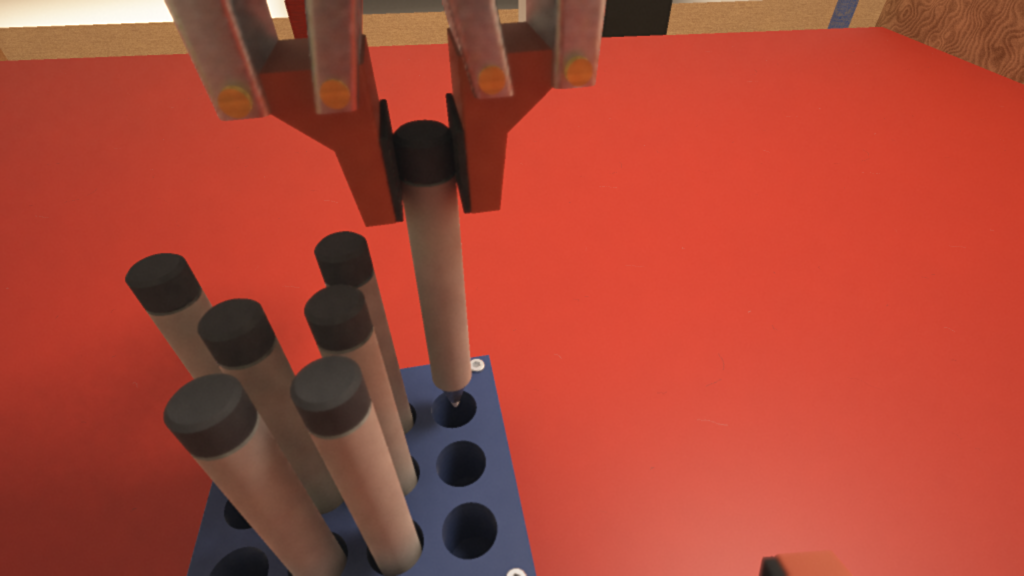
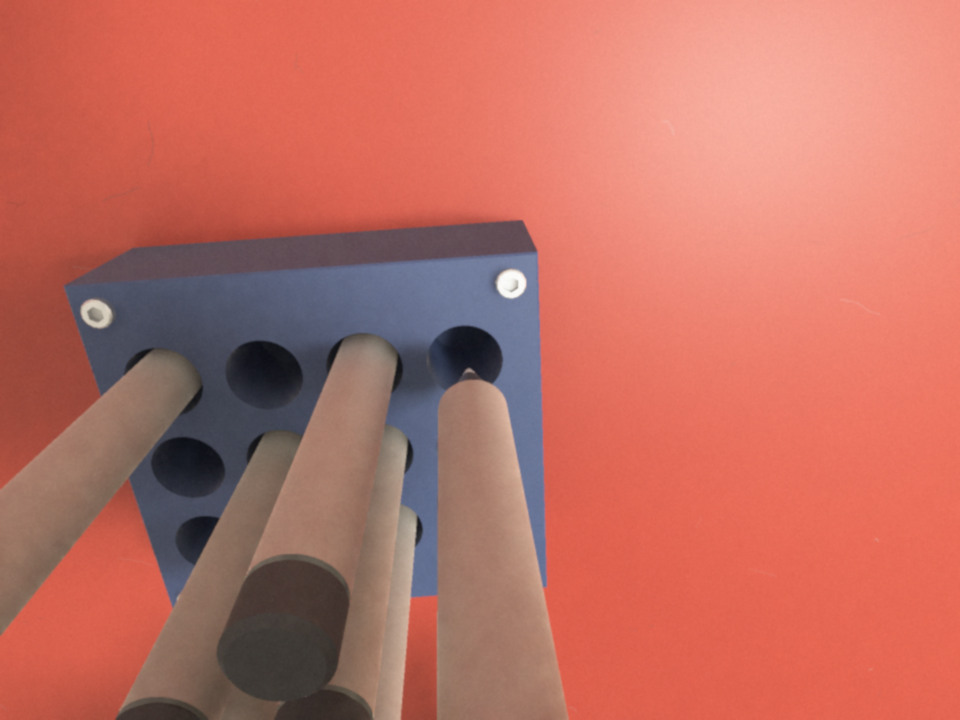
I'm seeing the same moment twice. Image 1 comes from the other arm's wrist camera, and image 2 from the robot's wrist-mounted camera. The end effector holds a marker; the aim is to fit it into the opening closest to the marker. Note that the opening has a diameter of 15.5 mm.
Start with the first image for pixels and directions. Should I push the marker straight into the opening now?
Yes. It's lined up and straight, so push it straight in.
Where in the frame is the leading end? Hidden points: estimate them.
(455, 405)
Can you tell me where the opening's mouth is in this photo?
(454, 408)
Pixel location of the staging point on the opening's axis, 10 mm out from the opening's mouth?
(451, 390)
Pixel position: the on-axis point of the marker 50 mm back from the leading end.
(442, 295)
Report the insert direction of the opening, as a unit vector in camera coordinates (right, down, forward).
[0.02, 0.75, 0.66]
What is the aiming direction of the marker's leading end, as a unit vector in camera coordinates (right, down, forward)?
[0.00, 0.74, 0.67]
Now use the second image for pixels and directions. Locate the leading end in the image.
(468, 371)
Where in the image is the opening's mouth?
(464, 361)
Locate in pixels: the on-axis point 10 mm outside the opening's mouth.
(465, 382)
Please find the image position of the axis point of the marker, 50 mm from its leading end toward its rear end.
(484, 538)
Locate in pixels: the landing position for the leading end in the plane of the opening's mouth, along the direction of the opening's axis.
(468, 365)
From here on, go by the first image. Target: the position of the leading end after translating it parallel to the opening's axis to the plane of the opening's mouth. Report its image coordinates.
(456, 410)
